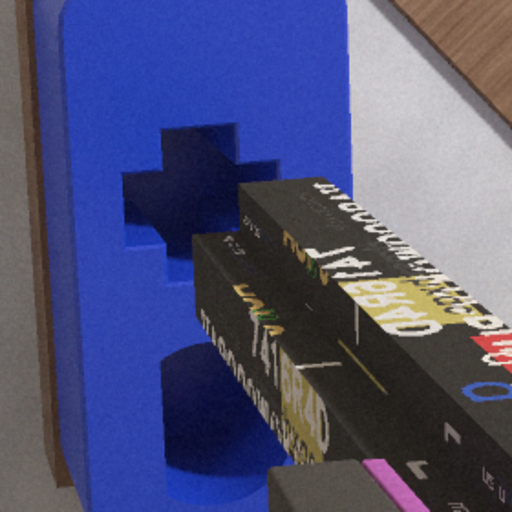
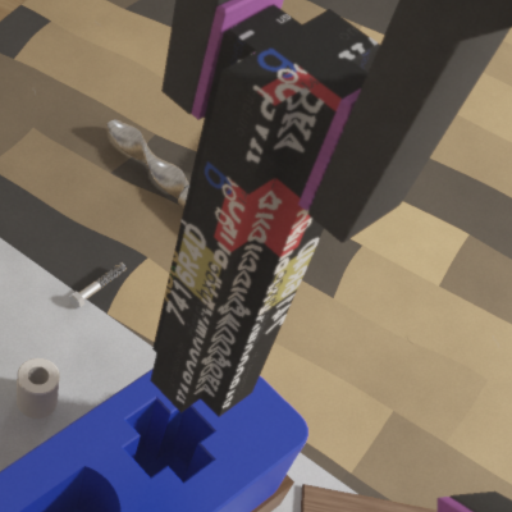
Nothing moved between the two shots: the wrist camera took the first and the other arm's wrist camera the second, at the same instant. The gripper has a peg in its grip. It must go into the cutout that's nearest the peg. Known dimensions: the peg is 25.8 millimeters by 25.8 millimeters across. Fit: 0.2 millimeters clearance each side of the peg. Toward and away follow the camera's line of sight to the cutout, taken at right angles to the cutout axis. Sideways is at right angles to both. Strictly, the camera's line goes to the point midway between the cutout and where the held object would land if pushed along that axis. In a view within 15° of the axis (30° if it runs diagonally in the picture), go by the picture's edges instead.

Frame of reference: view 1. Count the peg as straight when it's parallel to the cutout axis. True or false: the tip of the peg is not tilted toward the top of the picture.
False

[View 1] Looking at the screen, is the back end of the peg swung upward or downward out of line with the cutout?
downward

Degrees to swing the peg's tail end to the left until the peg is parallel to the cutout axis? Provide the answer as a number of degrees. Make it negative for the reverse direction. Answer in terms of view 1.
0
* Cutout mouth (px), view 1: (201, 205)
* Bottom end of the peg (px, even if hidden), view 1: (282, 266)
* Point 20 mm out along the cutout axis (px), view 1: (228, 233)
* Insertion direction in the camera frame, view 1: [-0.06, -0.18, 0.98]
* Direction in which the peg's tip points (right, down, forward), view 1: [-0.07, -0.20, 0.98]
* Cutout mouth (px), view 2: (169, 438)
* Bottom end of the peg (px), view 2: (201, 371)
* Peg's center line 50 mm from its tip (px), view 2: (237, 259)
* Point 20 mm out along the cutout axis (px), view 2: (179, 407)
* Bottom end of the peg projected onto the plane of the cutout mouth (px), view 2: (176, 443)
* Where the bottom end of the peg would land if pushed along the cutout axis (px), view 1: (216, 201)

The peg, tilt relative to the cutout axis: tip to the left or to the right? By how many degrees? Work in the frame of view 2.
Right, 1 deg
